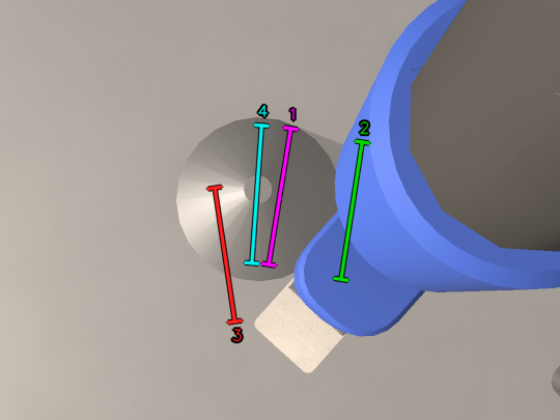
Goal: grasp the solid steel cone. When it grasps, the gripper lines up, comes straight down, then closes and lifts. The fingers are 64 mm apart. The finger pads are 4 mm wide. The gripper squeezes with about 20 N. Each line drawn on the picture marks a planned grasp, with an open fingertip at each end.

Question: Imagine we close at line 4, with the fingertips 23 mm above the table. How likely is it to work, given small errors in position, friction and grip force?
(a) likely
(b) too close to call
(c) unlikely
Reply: c
